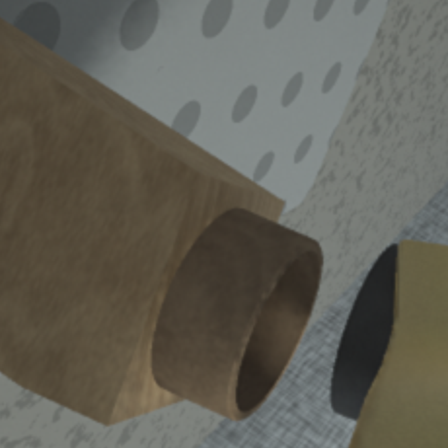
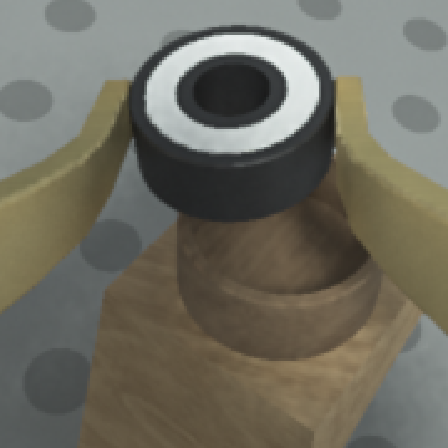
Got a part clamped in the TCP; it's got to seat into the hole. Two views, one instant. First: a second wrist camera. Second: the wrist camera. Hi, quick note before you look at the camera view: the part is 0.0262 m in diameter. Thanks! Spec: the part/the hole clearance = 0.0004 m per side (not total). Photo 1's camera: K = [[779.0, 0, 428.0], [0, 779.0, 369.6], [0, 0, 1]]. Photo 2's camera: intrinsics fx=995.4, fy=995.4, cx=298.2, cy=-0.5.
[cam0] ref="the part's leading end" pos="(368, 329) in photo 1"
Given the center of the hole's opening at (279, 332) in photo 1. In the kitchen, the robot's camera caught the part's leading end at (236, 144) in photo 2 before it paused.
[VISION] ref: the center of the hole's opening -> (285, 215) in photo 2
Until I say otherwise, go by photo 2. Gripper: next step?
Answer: Tilt the part's back end 6° right, pivoting on its leading end. Shift the part 0.75 cm right. Then guide it straight in.
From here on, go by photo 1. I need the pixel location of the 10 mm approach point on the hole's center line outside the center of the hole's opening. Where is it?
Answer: (338, 358)
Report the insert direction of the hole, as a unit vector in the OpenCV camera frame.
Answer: [-0.91, -0.40, 0.07]
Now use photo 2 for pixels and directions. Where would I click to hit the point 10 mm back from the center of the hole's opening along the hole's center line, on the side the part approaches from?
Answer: (290, 166)
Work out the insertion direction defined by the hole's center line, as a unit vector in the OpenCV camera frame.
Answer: [-0.08, 0.79, 0.60]
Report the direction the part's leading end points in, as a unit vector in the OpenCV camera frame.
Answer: [0.02, 0.79, 0.61]
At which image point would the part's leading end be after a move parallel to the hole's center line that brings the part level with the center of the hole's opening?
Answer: (231, 211)
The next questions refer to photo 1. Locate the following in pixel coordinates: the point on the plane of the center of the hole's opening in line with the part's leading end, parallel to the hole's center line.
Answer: (287, 294)
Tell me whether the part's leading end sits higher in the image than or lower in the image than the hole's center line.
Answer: Higher
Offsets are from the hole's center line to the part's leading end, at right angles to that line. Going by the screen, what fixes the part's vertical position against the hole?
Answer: Bring it lower
